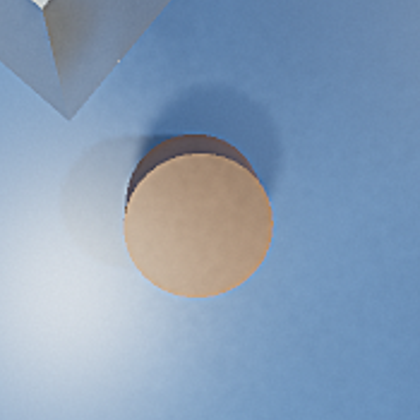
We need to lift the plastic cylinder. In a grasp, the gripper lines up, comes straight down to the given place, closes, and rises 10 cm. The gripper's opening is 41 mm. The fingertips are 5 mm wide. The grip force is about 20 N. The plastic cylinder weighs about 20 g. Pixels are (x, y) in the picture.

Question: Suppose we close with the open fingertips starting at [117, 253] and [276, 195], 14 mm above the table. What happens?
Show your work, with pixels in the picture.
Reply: Way in: clear.
The fingers overlap it by 10 mm from their tips.
Width at the pads: 33 mm
Once gripped, the pads press on it head-on.
Weight: about 20 g
Center of mass: [195, 214], 2 mm horizontally from the middle of where it's gripped
The pads can hold that.
Answer: It's held firmly, and lifts cleanly.
